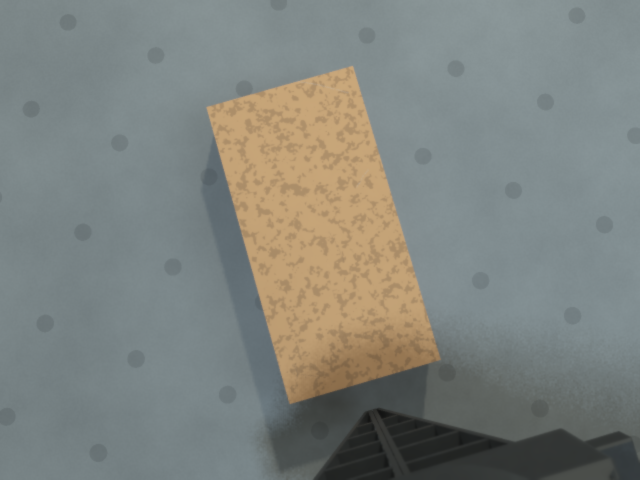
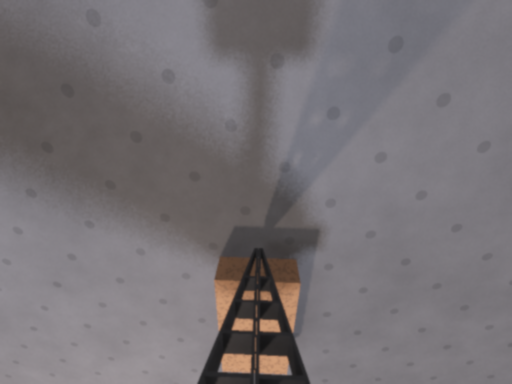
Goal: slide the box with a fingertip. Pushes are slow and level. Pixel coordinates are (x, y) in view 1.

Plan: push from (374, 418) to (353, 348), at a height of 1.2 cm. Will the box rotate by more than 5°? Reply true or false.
false
